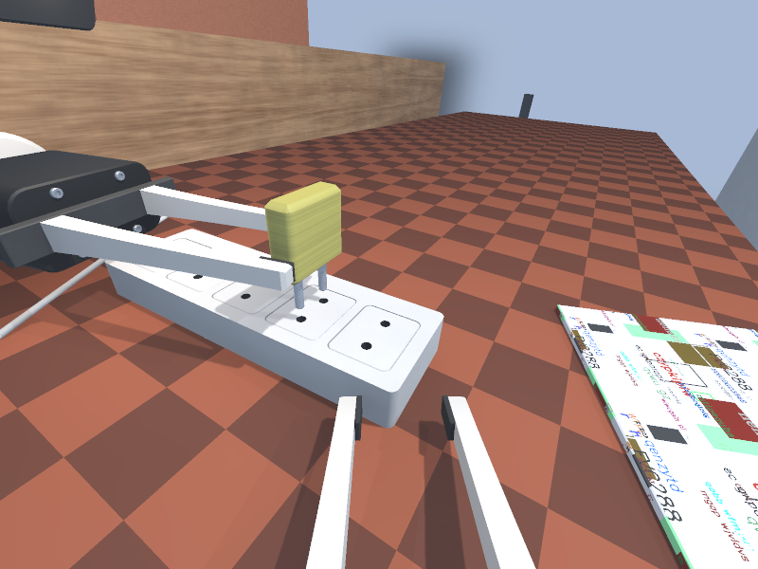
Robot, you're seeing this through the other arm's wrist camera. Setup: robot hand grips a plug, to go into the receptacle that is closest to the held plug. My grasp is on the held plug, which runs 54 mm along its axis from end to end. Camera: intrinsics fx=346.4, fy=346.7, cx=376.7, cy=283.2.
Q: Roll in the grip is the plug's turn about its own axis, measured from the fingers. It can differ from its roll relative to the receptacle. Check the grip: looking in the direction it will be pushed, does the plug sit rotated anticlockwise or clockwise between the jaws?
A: It sits rotated clockwise between the jaws.
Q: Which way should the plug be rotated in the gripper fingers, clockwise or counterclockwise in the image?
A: Counterclockwise
